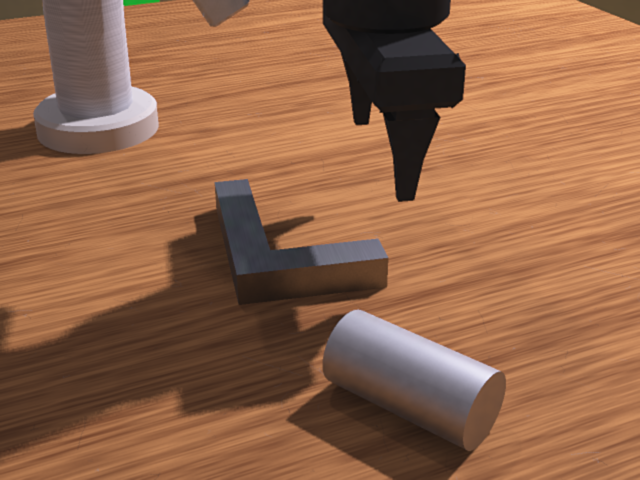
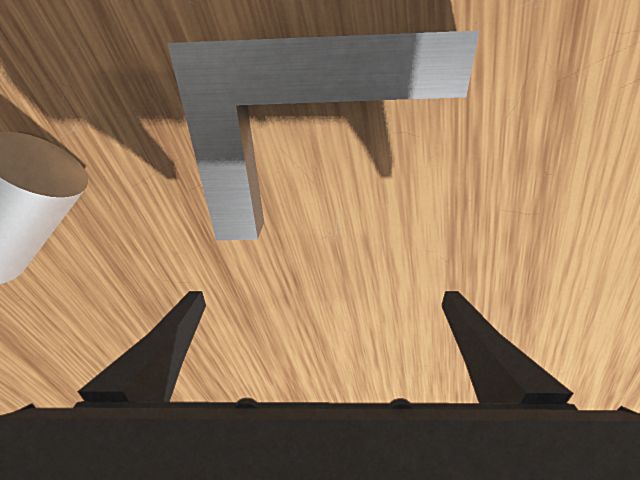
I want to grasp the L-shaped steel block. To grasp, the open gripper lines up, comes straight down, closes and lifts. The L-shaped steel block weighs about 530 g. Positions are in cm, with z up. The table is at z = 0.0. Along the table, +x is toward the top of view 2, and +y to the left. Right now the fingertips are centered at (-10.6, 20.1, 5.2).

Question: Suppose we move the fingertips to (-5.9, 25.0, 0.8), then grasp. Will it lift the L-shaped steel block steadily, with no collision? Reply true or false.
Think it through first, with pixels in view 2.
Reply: Open fingertips: (112, 155) and (324, 154)
Their height above the table: 0.8 cm
Way in: clear.
The fingers overlap it by 1.1 cm from their tips.
Width at the pads: 2.0 cm
Once gripped, the pads press on it head-on.
Weight: about 530 g
Center of mass: (285, 112), 3.3 cm horizontally from the middle of where it's gripped
The pads can hold that.
Answer: true
